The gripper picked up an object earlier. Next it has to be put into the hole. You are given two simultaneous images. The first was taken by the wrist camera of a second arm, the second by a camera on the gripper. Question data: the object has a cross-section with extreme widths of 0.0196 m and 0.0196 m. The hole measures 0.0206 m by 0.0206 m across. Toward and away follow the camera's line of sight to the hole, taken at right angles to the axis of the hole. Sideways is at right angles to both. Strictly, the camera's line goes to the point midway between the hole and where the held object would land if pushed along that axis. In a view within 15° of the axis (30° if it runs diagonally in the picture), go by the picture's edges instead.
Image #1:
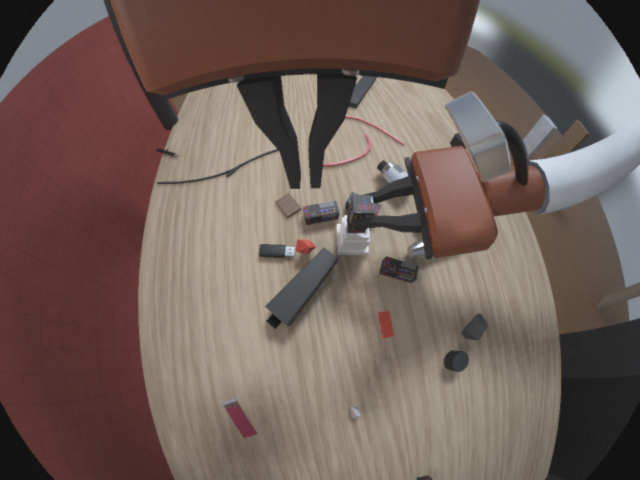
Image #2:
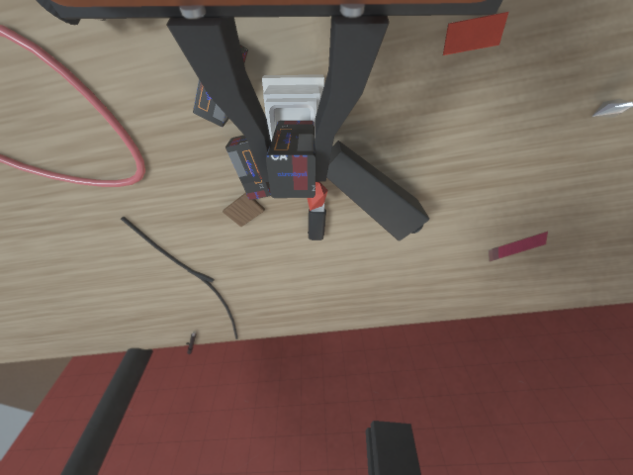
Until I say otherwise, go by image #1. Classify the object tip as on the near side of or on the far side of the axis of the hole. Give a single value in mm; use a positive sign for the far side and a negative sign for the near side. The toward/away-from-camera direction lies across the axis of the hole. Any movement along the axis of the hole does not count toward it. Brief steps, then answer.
Image #1: tip at (355, 225), hole at (357, 226)
Image #2: tip at (296, 139), hole at (292, 128)
Let g be the gap along the axis, d the offset away from image #1's camera, and s the offset to the right in image #1
s ≈ -1.9 mm
In image #1 it looks 0.7 mm out along the axis: 0.45 g + 0.89 d + 0.01 s = 0.7
In image #2 it looks 2.9 mm across the axis (right is positive): -0.98 d + 0.21 s = 2.9
Solving: g = 8.3 mm, d = -3.4 mm
Answer: -3.4
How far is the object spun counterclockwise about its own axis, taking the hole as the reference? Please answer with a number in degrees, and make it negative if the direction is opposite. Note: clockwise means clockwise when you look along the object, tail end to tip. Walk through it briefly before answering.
Across its tip, its midline runs from (346, 225) to (364, 225)
Matched to the hole, that would run from (346, 225) to (364, 225)
So it's rolled about 0°
Answer: 0
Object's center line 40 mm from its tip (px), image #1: (362, 206)
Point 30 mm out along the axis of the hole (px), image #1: (361, 213)
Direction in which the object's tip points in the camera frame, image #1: [-0.01, 0.38, 0.93]
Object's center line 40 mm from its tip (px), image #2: (292, 172)
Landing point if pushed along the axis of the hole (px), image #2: (296, 134)
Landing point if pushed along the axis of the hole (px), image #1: (354, 228)
